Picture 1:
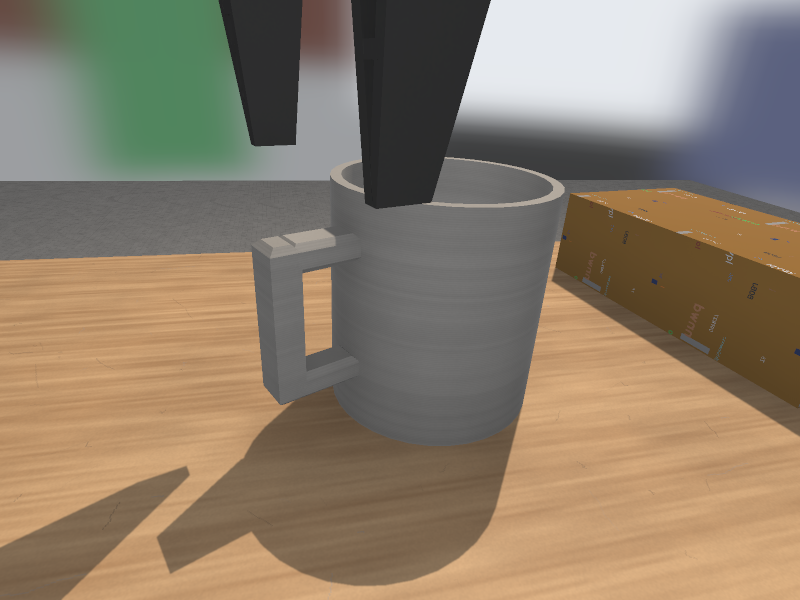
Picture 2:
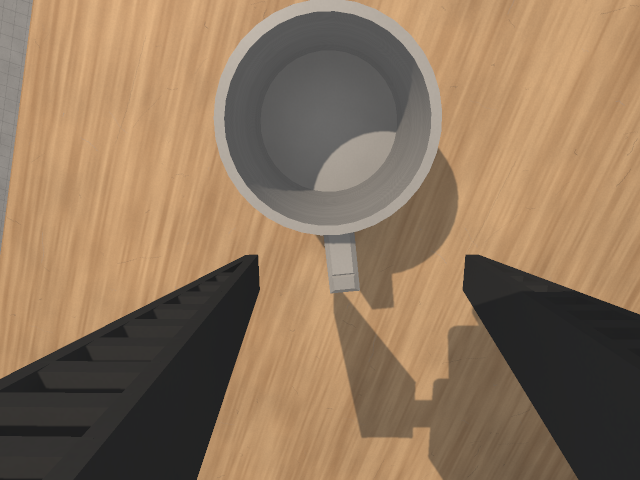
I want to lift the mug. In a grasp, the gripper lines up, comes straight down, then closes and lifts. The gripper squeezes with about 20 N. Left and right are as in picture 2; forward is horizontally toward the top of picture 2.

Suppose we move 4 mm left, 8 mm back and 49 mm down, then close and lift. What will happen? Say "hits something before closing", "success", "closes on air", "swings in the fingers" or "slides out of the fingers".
success

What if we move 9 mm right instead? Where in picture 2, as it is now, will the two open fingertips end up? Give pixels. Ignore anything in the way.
[285, 272] and [490, 272]
